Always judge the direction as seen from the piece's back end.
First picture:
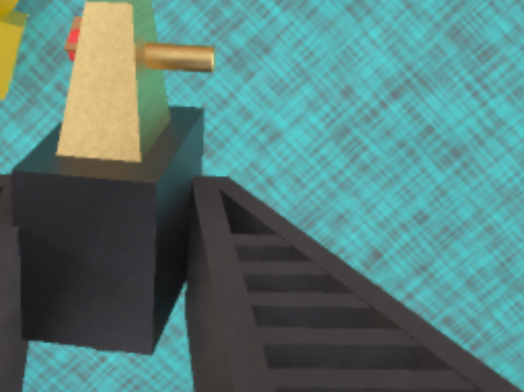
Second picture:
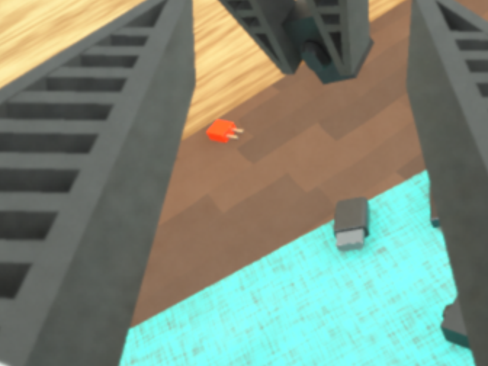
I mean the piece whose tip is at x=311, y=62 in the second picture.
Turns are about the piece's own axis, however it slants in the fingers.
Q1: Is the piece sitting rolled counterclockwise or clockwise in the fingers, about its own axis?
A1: clockwise
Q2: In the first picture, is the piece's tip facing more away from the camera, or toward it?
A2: away
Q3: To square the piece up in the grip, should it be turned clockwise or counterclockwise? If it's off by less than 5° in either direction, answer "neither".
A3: counterclockwise
